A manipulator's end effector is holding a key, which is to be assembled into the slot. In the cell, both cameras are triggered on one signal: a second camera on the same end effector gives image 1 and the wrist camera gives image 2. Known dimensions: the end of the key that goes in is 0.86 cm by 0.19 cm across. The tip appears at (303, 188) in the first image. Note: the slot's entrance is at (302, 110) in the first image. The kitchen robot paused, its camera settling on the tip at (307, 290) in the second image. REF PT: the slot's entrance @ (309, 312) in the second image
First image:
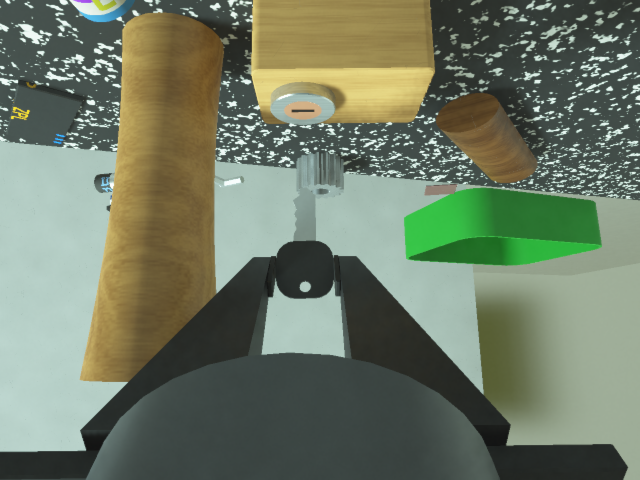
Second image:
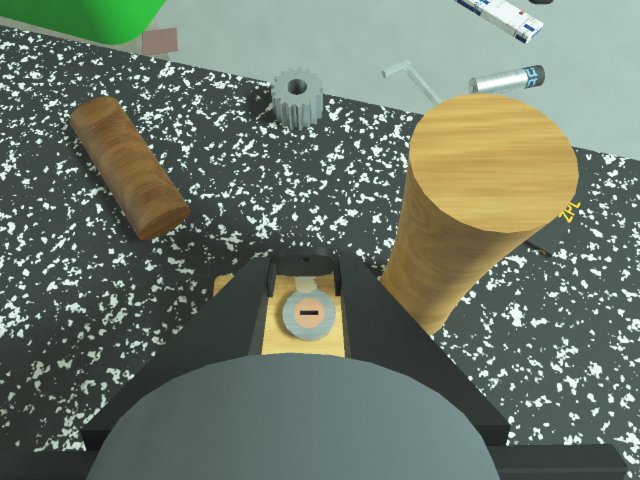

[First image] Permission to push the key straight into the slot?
Yes. It's lined up and straight, so guide it straight in.
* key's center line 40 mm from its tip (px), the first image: (305, 296)
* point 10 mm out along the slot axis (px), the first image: (303, 134)
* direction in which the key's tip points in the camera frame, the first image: [-0.02, -0.97, 0.22]
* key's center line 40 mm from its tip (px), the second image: (303, 251)
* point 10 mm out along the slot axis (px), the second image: (308, 306)
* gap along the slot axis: 31.6 mm
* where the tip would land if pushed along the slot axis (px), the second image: (308, 312)
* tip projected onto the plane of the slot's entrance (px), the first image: (303, 110)
